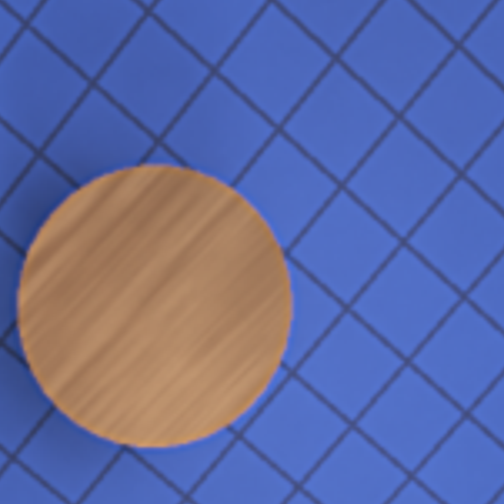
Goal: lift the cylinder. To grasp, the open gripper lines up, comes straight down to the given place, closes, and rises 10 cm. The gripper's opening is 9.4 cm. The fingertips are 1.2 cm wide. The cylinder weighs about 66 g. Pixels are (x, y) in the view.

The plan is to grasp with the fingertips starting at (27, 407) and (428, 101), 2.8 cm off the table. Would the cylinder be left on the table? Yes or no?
No
